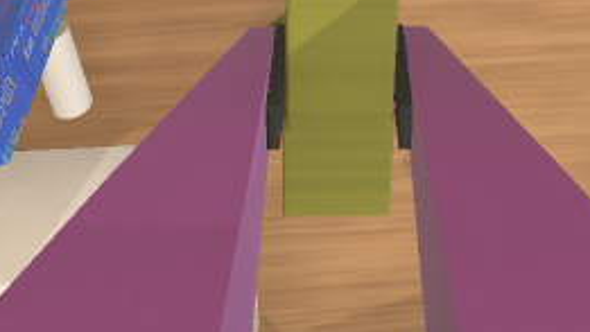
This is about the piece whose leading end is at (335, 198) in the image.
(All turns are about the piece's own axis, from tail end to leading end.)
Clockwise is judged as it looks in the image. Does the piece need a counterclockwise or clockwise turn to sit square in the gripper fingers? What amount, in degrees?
1° clockwise
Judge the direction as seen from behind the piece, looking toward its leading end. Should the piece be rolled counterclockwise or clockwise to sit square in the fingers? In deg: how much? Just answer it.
1° clockwise
